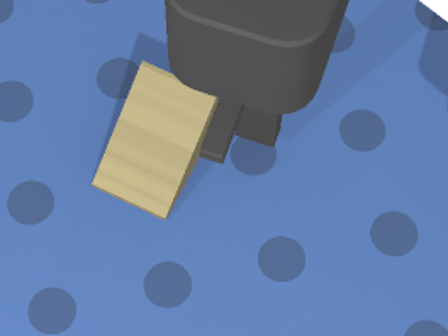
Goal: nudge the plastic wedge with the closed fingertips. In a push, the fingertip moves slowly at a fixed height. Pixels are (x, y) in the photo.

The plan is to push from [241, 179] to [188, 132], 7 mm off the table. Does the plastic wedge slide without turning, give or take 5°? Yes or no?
No
